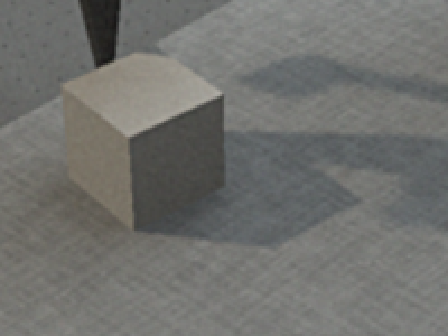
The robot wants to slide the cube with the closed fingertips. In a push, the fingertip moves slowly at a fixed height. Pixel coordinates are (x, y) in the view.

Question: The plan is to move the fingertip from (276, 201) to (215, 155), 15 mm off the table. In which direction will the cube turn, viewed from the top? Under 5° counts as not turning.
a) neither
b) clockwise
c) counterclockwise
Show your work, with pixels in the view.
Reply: In the view, it goes mostly left.
The center of mass is at (144, 136). Projected to the push's height, it's at (145, 156).
The push's line passes above the center of mass.
Pushing left, above the center of mass, turns it counterclockwise.
Answer: c
